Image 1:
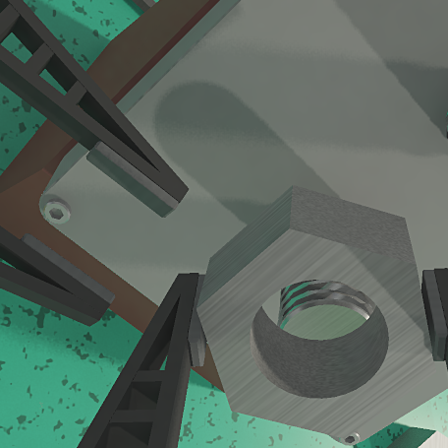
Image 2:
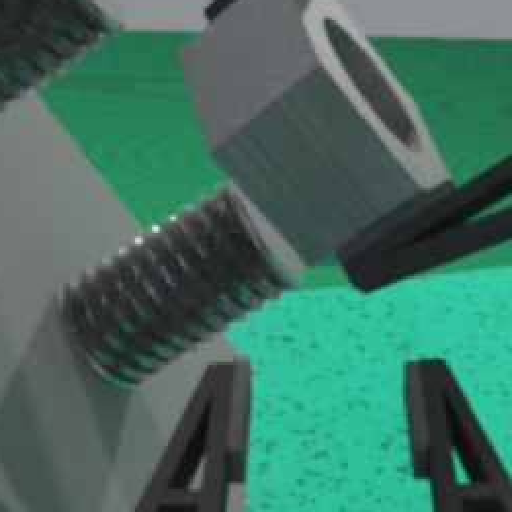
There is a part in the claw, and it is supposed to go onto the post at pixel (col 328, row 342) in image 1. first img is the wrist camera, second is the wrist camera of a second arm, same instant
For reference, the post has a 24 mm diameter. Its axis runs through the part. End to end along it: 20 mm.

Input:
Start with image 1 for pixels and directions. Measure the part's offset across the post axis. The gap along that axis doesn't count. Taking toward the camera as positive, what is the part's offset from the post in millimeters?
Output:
23.1 mm
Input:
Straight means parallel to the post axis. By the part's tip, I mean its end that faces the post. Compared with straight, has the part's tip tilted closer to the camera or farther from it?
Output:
Farther from the camera.
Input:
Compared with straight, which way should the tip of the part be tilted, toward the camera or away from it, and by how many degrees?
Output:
Toward the camera, 8.6°
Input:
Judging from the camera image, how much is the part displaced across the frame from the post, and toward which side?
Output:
2.0 mm toward the left
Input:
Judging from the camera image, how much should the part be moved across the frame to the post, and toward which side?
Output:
2.0 mm toward the right
